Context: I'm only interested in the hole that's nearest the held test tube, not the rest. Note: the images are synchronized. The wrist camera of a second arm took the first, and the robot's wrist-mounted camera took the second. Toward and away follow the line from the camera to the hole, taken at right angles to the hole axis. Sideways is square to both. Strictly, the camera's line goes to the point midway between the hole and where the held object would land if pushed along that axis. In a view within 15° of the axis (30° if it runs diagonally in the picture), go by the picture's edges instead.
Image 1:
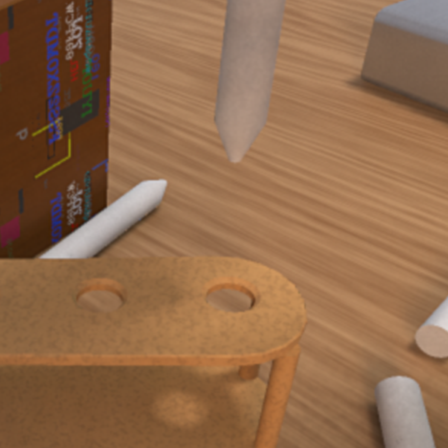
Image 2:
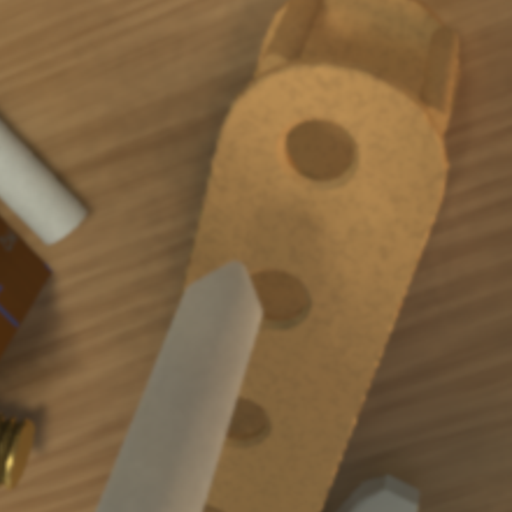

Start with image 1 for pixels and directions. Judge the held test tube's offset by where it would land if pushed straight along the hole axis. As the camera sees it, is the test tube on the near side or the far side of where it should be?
the far side

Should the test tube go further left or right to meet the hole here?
right

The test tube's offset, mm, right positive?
-3.5 mm

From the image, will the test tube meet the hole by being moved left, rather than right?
No
